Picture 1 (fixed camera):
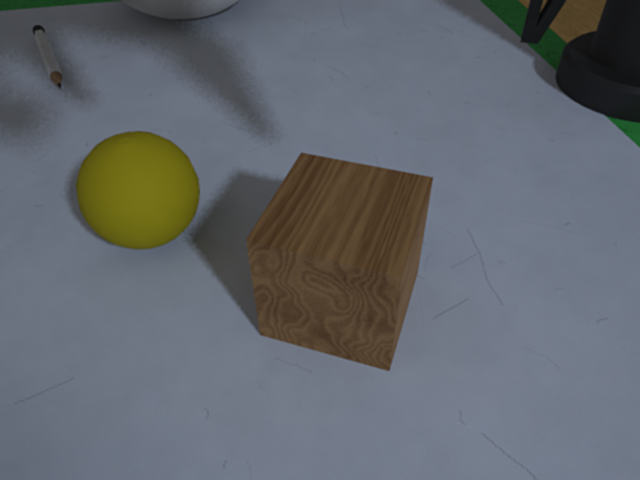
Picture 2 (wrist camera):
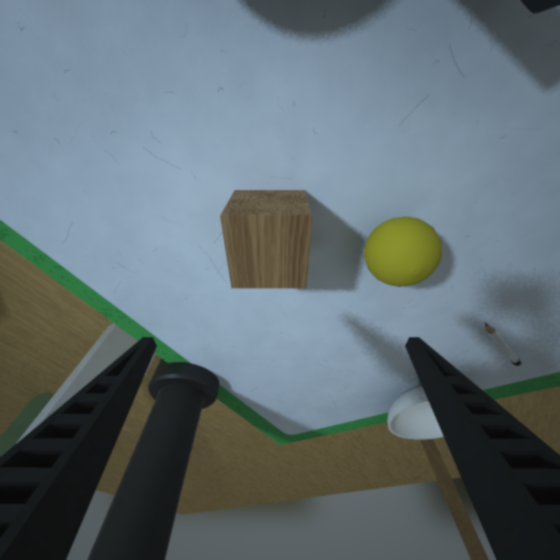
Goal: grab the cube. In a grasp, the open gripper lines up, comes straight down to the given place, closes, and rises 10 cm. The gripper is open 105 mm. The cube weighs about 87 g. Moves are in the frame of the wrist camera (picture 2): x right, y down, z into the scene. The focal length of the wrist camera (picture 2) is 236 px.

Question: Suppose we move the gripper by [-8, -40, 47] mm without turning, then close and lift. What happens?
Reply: The fingers miss it, and close on air.
